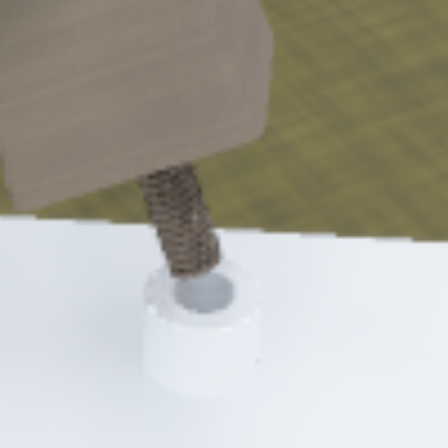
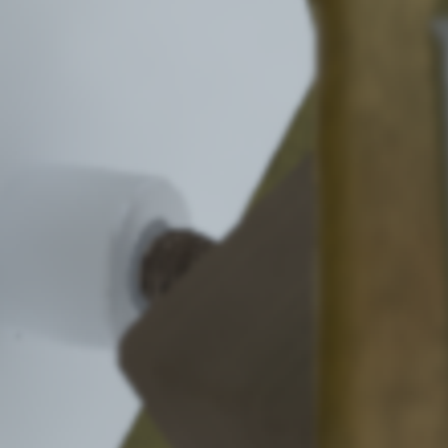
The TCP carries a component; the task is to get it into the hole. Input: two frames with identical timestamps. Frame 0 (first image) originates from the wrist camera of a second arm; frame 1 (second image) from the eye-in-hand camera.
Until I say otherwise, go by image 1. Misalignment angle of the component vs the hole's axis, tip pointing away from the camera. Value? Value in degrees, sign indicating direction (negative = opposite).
-11
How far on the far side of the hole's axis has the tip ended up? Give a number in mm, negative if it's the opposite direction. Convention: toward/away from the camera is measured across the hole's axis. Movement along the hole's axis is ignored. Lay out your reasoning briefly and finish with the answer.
Image 1: tip at (197, 264), hole at (204, 291)
Image 2: tip at (170, 267), hole at (153, 267)
Let g be the gap along the axis, d the offset away from image 1's camera, and s the offset to the right in image 1
s ≈ -1.2 mm
In image 1 it looks 3.6 mm out along the axis: 0.77 g + 0.64 d = 3.6
In image 2 it looks 1.5 mm out along the axis: 0.89 g - 0.36 d + 0.26 s = 1.5
Solving: g = 2.9 mm, d = 2.1 mm
Answer: 2.1
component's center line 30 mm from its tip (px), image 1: (125, 58)
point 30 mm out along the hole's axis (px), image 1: (216, 99)
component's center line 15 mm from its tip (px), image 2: (284, 317)
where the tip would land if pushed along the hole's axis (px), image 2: (141, 262)
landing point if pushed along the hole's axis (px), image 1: (196, 281)
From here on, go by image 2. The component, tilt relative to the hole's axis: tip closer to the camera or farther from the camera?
farther
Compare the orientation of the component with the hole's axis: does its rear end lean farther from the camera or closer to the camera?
closer
